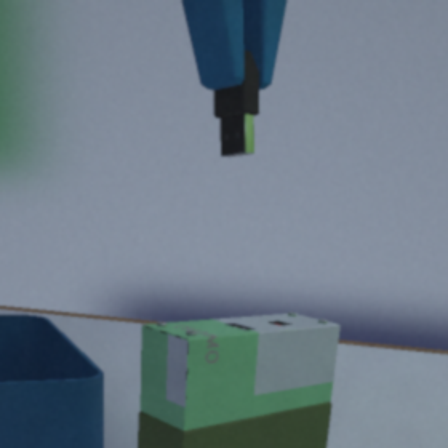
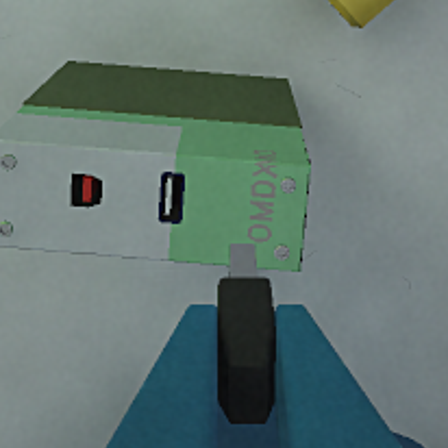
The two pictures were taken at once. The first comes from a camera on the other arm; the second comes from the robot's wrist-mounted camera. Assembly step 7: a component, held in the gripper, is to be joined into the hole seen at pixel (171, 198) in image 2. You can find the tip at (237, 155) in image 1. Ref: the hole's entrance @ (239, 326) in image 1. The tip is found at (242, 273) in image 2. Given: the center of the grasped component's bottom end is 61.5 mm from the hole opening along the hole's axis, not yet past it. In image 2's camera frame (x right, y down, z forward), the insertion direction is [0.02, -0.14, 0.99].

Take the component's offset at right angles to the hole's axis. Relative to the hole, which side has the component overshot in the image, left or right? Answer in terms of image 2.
Right

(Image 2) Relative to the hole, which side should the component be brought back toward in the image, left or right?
Left

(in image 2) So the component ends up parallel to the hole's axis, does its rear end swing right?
No

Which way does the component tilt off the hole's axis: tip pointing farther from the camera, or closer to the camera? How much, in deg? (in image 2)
Closer, 6 degrees

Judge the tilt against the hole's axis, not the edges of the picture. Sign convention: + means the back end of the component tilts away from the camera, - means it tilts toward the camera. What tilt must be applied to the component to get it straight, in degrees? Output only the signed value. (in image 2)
-6

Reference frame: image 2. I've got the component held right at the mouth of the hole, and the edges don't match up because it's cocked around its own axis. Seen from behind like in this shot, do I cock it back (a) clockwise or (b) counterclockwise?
a

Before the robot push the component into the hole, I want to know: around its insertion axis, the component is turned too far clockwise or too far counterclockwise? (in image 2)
Too far counterclockwise

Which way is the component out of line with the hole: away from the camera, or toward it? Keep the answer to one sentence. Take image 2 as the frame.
It is out of line toward the camera.

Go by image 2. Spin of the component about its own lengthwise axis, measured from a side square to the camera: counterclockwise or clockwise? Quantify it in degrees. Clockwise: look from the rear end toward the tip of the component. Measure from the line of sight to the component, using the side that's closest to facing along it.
Clockwise, 3 degrees
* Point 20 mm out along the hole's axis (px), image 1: (243, 275)
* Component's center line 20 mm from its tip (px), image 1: (236, 89)
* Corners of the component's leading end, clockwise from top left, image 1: (220, 156), (245, 153), (254, 154), (229, 157)
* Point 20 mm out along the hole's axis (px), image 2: (164, 229)
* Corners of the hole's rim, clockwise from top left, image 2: (164, 174), (182, 176), (179, 221), (160, 219)
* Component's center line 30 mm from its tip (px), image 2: (247, 392)
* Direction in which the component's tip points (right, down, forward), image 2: [0.00, -0.24, 0.97]
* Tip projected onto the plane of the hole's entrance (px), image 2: (240, 161)
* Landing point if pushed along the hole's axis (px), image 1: (226, 335)

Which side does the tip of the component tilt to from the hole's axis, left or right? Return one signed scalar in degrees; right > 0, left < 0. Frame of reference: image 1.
+5

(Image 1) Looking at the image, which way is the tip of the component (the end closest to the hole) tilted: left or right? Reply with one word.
right
